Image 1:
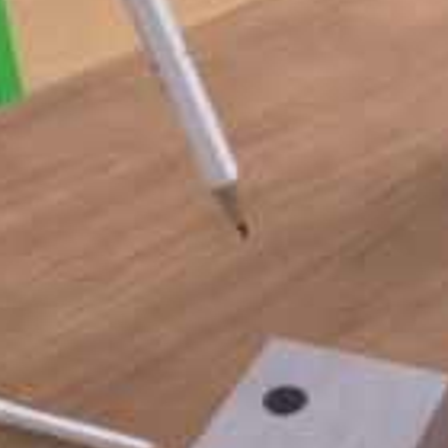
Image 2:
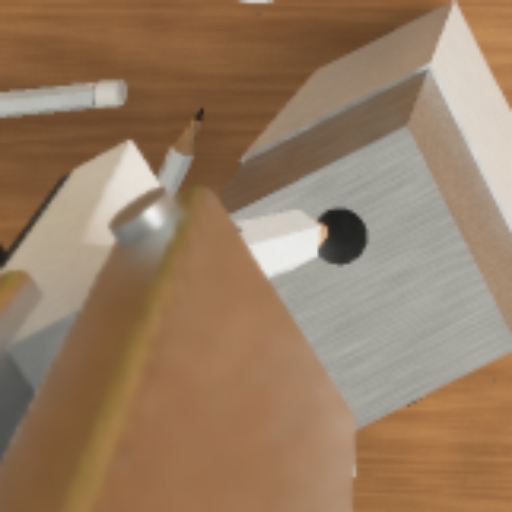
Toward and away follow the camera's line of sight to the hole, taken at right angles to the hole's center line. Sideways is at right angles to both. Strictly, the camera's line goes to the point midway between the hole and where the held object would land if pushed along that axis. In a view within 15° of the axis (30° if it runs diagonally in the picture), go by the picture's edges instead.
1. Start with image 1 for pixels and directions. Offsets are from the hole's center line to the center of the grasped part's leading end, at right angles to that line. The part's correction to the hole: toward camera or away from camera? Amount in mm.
Toward camera, 16.2 mm.
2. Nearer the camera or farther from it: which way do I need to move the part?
Nearer the camera.
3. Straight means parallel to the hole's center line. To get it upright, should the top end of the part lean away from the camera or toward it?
toward
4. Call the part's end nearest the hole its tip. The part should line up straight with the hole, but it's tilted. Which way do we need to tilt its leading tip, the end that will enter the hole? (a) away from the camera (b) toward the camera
a
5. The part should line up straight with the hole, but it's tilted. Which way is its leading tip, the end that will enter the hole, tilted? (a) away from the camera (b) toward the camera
b
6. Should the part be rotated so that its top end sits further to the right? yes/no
yes
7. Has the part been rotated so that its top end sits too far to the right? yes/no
no
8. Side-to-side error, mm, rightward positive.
-5.5 mm
